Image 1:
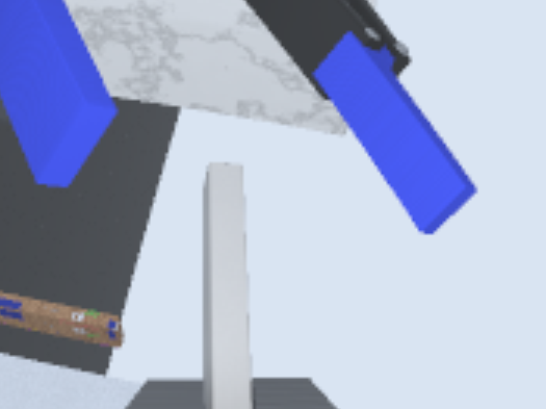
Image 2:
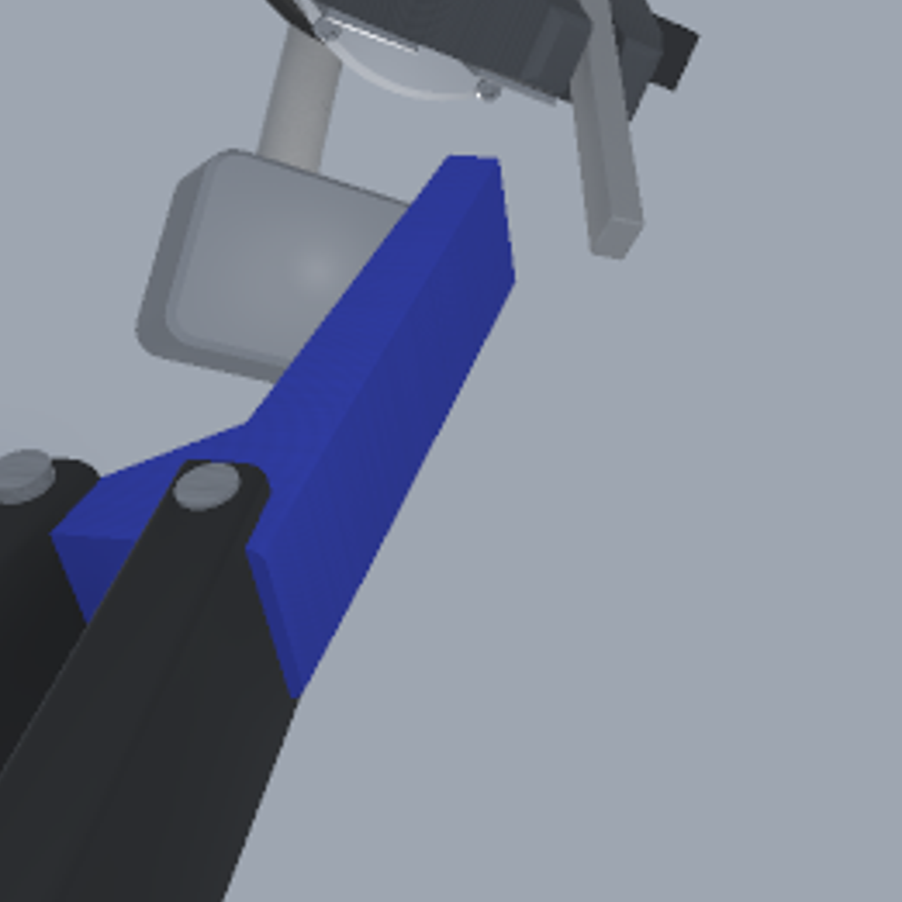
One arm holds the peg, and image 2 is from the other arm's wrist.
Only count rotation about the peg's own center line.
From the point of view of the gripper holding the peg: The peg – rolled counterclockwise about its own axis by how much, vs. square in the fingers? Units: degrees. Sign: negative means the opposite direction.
-7.8
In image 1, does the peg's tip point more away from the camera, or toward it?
Away
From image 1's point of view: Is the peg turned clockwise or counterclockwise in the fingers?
Clockwise
